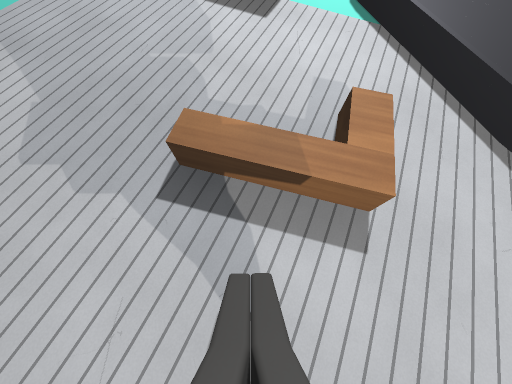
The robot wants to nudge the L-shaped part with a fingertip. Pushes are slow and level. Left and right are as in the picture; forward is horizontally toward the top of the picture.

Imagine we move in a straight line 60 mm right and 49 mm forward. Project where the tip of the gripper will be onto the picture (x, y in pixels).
(375, 183)

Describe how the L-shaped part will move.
It slides, and turns counterclockwise by about 15° (seen from above).
